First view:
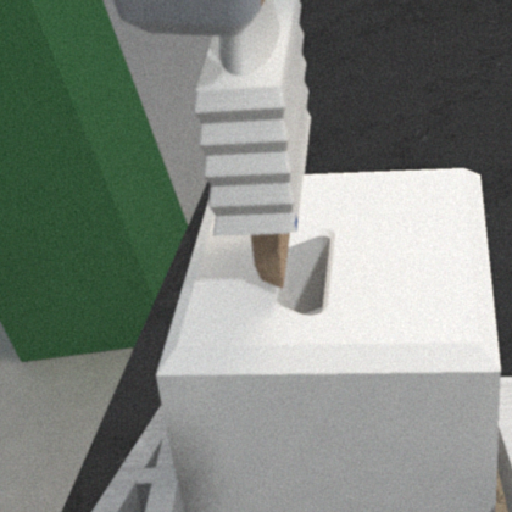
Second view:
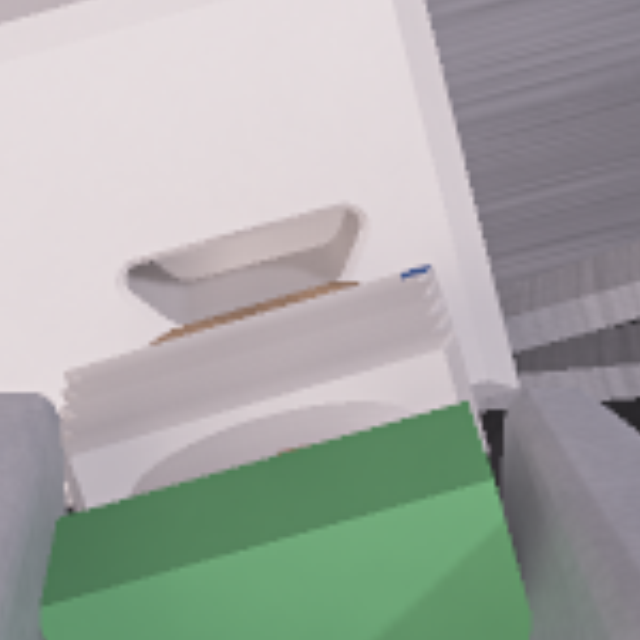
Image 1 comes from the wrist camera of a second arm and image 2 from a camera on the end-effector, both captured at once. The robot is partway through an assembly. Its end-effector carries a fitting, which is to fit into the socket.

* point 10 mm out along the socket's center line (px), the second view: [247, 318]

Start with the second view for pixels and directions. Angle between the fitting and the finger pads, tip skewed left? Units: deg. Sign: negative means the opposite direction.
1.7

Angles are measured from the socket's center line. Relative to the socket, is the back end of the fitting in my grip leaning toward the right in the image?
Yes
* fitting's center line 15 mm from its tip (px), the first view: [262, 142]
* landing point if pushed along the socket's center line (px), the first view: [276, 270]

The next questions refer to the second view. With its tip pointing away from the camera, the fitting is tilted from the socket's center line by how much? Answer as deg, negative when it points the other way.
0.3
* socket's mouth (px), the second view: [247, 274]
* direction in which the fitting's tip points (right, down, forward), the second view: [-0.03, -0.41, 0.91]
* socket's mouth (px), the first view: [303, 269]
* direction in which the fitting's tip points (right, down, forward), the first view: [0.11, 0.78, 0.61]

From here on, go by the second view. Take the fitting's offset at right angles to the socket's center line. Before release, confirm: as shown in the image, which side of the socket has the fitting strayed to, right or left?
Right

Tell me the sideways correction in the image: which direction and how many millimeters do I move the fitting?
Left, 1 mm

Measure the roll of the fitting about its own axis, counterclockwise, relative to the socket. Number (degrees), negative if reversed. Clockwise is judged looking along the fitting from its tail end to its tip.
1.0
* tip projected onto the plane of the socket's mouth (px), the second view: [259, 314]
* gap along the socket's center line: 2 mm

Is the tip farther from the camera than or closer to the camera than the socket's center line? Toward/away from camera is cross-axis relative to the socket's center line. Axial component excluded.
farther

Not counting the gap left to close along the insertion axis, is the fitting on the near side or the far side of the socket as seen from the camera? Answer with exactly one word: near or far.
far
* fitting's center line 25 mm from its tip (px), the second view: [271, 449]
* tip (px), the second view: [259, 322]
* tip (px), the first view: [275, 257]
